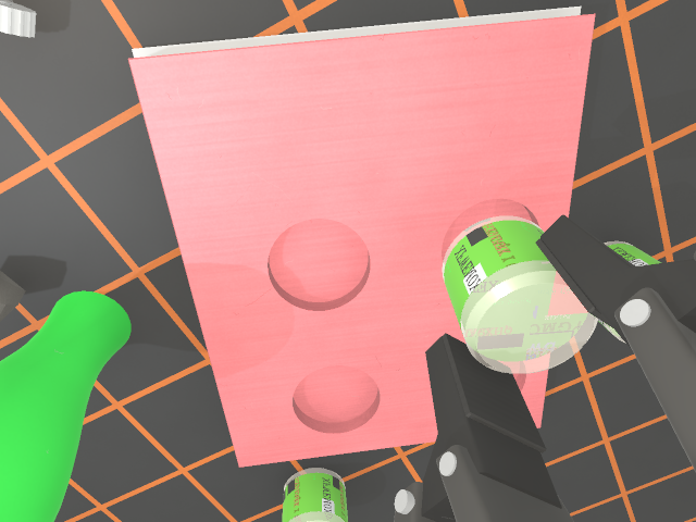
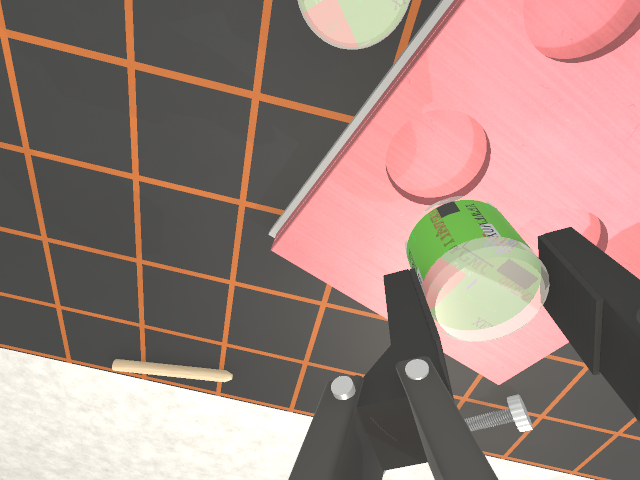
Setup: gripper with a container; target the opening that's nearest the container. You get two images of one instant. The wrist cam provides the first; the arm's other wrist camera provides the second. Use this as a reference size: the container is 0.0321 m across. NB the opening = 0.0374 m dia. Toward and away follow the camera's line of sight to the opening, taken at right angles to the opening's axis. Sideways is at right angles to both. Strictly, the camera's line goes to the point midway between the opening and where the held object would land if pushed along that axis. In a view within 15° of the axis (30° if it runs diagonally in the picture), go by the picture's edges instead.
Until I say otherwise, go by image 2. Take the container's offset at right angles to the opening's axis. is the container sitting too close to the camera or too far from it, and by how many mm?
too far from the camera, 14.2 mm
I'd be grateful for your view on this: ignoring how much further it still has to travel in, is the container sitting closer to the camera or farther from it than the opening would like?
farther
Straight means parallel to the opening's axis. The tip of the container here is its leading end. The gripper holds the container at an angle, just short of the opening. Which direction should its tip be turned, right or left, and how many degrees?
Right, 7 degrees
